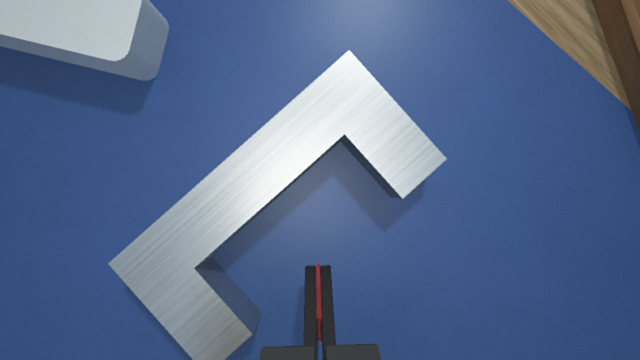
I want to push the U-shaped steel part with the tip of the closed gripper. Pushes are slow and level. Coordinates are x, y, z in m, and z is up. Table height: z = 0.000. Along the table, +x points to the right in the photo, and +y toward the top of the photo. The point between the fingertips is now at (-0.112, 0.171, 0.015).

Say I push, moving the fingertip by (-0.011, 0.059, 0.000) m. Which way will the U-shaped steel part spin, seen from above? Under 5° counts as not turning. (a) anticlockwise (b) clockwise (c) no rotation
a

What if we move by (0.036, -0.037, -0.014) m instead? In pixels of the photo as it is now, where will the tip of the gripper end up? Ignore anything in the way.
(405, 356)

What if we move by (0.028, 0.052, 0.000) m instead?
(391, 135)

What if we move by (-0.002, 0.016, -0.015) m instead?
(313, 226)
